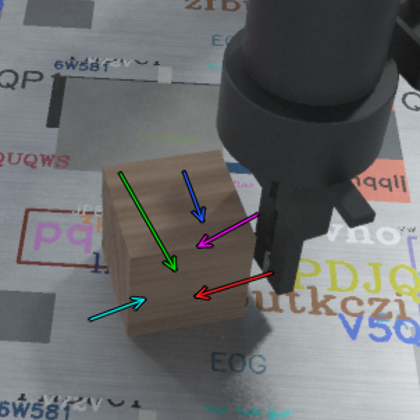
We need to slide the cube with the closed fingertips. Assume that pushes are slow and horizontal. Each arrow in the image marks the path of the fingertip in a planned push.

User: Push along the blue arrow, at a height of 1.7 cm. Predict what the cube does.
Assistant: It slides, and turns clockwise by about 30° (seen from above).
